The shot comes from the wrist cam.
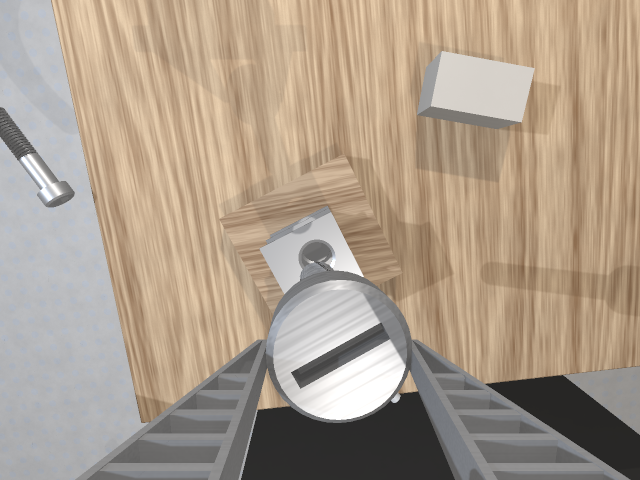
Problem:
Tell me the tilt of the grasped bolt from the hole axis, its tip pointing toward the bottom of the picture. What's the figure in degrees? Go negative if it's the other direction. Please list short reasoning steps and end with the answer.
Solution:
Tip at (317, 279)
50 mm back along its center line: (324, 301)
If it were straight, that would be at (319, 310)
The difference has a component of 9.5 px toward the top of the picture
At about 2.36 px/mm, that's 9.5 / 2.36 = 4.0 mm
Its tail end leans asin(4.0 / 50) = 5° that way, so its tip points toward the bottom of the picture
Answer: 5
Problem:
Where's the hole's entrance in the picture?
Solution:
(316, 257)
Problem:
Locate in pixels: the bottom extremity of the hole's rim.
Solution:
(317, 273)
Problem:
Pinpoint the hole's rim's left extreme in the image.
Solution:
(301, 257)
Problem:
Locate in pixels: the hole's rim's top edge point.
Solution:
(316, 242)
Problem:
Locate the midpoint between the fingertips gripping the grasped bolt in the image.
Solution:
(337, 349)
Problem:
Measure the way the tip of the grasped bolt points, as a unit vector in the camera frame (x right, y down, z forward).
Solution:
[-0.06, -0.09, 0.99]
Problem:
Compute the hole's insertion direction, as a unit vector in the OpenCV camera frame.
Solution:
[-0.02, -0.17, 0.99]
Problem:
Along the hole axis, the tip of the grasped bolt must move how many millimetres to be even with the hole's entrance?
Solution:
Unclear when looking along the axis: probably 45 to 72 mm. A look from the side would settle it.
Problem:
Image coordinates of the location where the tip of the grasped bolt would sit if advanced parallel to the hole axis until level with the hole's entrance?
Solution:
(316, 257)
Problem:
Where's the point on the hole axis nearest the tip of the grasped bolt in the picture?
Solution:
(318, 279)
